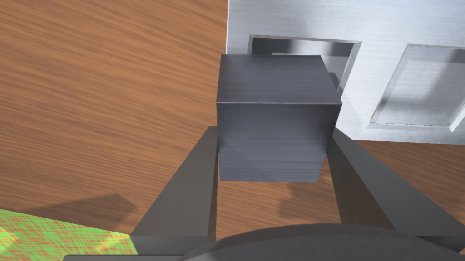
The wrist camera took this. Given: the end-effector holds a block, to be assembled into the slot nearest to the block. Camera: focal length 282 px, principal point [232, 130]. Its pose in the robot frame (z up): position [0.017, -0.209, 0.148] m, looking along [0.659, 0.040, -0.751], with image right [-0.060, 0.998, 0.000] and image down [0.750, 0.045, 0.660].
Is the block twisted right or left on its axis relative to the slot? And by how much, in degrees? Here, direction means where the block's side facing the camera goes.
3° left
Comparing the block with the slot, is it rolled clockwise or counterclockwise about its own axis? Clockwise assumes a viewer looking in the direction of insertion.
Counterclockwise
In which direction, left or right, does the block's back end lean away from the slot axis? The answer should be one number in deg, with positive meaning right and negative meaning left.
-1
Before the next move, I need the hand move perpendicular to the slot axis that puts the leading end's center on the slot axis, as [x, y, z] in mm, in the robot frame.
[-3.6, 12.6, 0.0]
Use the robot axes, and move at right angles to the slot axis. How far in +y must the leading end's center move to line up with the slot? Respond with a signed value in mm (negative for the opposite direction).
12.6
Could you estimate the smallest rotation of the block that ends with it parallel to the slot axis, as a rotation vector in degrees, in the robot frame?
[-1, 0, 0]
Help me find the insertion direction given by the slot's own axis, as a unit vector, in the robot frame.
[0.00, 0.00, -1.00]
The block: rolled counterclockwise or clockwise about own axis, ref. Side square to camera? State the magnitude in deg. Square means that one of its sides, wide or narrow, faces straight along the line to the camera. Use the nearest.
10° clockwise
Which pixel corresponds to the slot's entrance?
[294, 86]
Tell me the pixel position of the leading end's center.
[266, 95]
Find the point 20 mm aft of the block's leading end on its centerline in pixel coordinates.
[270, 124]
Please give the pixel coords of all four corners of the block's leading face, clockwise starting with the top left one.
[221, 54], [320, 54], [303, 129], [223, 128]
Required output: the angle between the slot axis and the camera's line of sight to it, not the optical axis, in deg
34
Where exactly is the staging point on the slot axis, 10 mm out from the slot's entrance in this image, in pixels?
[298, 99]
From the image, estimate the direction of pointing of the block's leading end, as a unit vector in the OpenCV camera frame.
[0.02, -0.67, 0.75]
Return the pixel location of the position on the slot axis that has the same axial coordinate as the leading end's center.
[295, 90]
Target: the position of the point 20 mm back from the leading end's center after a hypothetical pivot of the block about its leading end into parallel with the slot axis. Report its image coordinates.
[271, 123]
